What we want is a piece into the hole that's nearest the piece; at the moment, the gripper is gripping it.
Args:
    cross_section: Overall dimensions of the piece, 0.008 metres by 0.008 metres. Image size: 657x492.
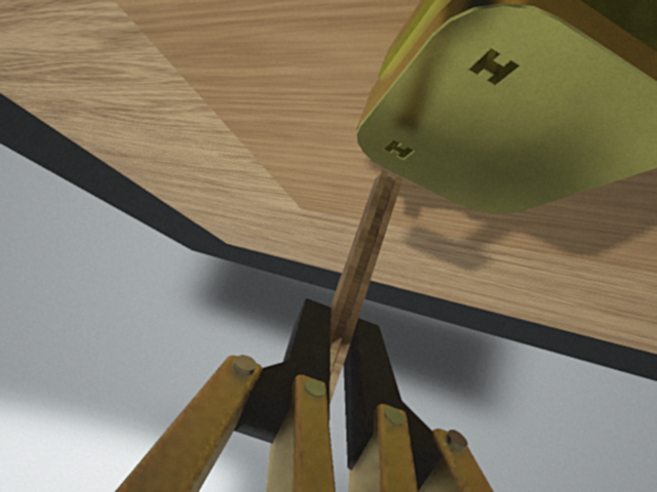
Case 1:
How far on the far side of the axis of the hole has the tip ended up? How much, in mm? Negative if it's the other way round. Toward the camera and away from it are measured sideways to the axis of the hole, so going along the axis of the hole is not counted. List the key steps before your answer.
Tip at (388, 178), hole at (398, 150)
Gap along the axis ≈ 11.4 mm
Pushed straight in, it lands at (398, 151)
Its miss has a component of 1.3 px away from the camera
Scale that way ≈ 1.49 px/mm
Offset = 1.3 / 1.49 = 0.9 mm
Answer: 0.9
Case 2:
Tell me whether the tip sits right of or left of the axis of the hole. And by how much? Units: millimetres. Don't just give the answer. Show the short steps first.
Tip at (388, 178), hole at (398, 150)
Gap along the axis ≈ 11.4 mm
Pushed straight in, it lands at (398, 151)
Its miss has a component of 0.3 px left
Scale that way ≈ 2.77 px/mm
Offset = 0.3 / 2.77 = 0.1 mm
Answer: 0.1 mm left
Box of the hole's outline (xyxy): [384, 141, 413, 158]
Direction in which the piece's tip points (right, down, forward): [0.33, -0.90, 0.29]
